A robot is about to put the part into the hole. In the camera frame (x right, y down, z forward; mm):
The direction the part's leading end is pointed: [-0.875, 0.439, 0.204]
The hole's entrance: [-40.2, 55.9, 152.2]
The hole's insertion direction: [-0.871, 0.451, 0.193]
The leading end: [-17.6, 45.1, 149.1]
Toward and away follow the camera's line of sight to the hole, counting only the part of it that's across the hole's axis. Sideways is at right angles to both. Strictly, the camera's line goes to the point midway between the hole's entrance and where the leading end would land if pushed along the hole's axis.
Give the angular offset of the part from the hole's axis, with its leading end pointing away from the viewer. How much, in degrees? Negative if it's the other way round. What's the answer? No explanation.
0
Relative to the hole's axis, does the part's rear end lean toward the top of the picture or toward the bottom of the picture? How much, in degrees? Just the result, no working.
Down, 1°
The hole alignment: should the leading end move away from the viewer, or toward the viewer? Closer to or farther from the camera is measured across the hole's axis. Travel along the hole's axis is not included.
Toward
